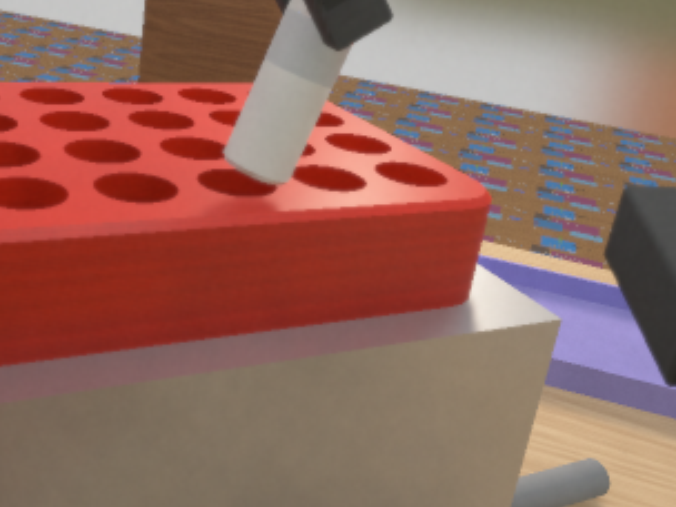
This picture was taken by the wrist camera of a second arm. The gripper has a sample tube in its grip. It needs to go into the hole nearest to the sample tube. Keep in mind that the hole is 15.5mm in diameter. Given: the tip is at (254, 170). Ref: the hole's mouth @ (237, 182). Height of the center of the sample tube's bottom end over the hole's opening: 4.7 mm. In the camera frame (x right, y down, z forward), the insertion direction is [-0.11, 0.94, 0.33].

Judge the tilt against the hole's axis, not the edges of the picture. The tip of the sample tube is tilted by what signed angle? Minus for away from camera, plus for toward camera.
+6°
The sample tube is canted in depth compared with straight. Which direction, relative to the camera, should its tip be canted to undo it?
Away from the camera
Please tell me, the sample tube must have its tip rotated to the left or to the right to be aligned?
To the right.
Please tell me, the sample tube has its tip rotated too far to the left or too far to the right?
Too far to the left.
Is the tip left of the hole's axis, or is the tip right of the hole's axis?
Right
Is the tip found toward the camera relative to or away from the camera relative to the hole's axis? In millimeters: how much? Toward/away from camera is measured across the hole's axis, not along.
Toward, 5.7 mm
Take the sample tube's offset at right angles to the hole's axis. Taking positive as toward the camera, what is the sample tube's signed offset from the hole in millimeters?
+5.7 mm
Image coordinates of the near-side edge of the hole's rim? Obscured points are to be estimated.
(235, 196)
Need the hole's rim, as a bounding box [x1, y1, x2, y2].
[197, 168, 277, 197]
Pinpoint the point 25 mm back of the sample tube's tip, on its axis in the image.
(311, 44)
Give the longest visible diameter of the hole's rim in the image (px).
81 px
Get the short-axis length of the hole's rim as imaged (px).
27 px
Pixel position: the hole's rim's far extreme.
(239, 169)
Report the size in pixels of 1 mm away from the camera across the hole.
1.7
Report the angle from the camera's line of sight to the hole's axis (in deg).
70°
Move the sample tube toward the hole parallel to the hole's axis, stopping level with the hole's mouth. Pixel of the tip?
(251, 194)
